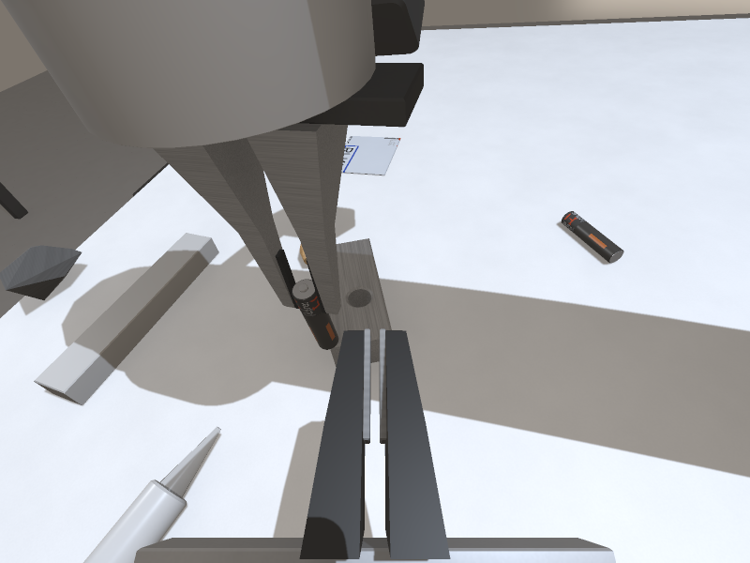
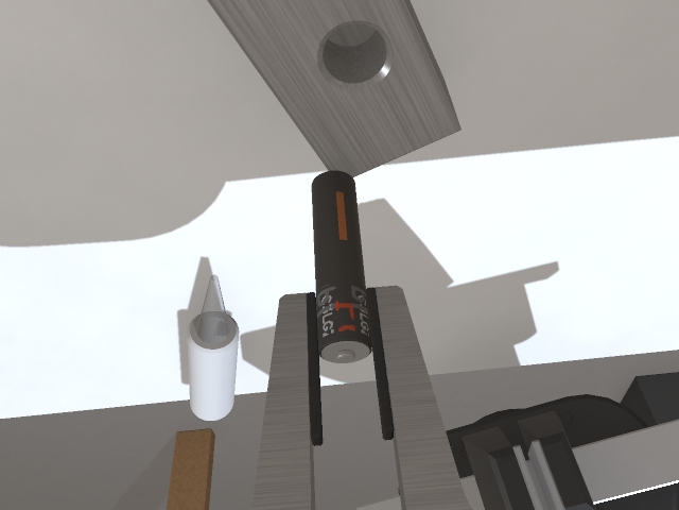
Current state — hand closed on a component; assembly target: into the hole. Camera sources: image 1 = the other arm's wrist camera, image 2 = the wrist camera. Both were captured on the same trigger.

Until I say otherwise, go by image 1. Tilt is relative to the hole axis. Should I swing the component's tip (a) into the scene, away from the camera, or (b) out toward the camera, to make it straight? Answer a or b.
b
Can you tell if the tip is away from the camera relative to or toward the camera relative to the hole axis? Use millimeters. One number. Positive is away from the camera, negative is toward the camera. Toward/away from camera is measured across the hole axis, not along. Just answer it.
-24.4
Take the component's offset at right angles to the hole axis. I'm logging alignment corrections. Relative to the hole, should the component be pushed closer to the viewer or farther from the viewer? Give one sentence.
It should be pushed farther from the viewer.
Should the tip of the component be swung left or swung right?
It should be swung left.
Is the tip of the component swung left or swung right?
It's swung right.
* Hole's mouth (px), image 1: (359, 296)
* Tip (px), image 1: (328, 340)
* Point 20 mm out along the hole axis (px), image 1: (354, 271)
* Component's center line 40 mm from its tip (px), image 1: (306, 294)
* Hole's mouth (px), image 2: (355, 57)
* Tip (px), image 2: (333, 184)
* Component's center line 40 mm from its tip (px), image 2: (344, 334)
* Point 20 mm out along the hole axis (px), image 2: (364, 116)
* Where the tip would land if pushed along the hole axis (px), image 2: (332, 180)
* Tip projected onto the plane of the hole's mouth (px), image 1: (329, 342)
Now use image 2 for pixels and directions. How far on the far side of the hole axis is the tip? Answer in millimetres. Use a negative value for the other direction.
31.1
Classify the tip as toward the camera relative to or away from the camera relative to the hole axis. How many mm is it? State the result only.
Away, 31.1 mm
